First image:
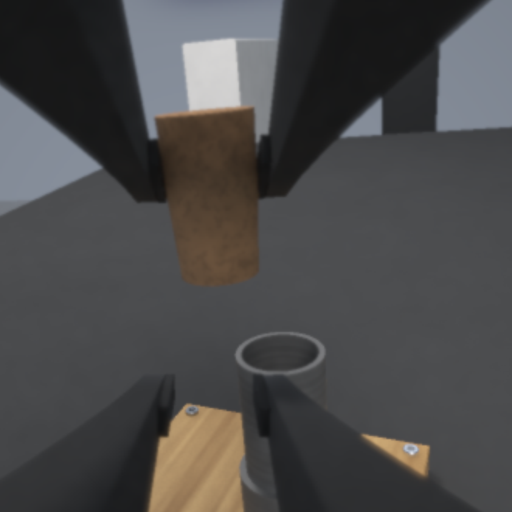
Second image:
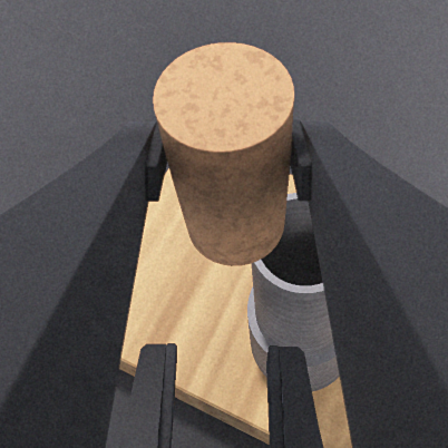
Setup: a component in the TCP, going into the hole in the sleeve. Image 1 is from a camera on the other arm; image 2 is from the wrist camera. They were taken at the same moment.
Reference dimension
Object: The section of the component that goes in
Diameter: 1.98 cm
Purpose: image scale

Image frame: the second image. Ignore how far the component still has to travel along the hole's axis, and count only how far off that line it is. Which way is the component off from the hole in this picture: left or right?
left

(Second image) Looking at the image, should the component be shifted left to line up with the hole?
No

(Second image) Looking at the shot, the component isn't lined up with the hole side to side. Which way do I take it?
Right

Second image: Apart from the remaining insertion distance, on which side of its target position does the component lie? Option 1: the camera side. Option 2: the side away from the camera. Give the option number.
1

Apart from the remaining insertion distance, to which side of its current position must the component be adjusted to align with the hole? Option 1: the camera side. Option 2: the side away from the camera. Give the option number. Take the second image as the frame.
2

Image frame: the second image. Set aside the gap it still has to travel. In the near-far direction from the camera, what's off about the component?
It's too near the camera.

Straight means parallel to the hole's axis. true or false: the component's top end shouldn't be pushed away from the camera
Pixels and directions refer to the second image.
true

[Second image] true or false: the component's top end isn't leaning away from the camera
false
